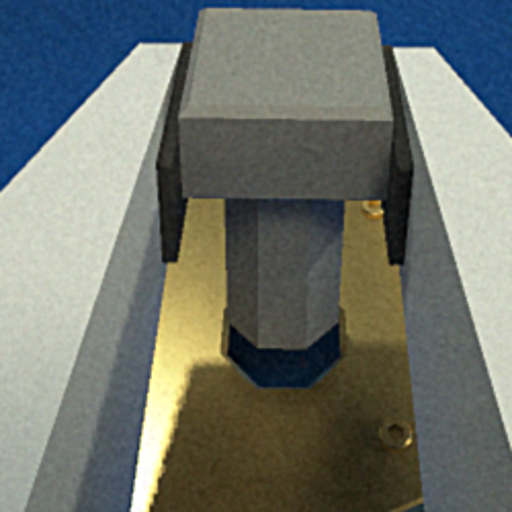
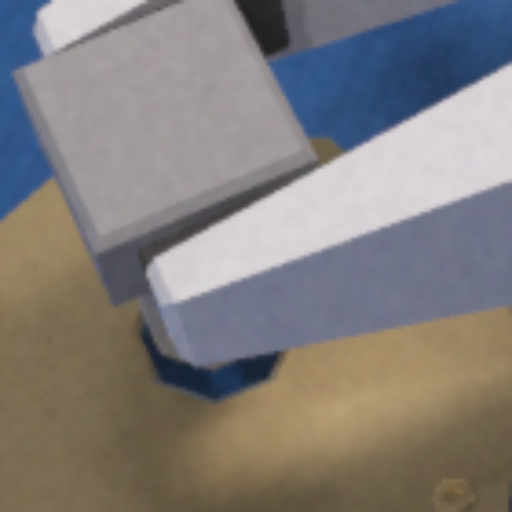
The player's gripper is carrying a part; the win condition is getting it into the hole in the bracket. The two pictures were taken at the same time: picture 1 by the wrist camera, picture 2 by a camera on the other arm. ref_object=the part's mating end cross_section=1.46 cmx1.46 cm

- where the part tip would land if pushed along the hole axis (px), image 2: [215, 330]
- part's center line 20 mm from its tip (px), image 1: [285, 188]
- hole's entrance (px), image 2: [214, 328]
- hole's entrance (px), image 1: [284, 331]
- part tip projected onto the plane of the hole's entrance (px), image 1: [282, 331]
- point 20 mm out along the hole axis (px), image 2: [204, 236]
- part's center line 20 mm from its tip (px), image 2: [188, 213]

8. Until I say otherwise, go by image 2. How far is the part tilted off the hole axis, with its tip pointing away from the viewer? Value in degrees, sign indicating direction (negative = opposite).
1
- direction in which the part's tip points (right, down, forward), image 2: [0.13, 0.50, 0.86]
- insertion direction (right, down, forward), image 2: [0.06, 0.53, 0.85]
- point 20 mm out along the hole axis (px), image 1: [286, 230]

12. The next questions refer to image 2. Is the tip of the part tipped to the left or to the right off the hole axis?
right

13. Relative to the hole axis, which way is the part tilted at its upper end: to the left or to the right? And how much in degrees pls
4° left
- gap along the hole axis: 5.9 mm
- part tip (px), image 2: [212, 304]
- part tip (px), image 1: [283, 303]

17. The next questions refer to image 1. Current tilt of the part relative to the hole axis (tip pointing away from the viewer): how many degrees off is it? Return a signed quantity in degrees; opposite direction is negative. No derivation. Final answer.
-4

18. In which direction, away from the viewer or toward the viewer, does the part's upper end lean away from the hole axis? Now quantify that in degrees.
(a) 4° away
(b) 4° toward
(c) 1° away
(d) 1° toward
a
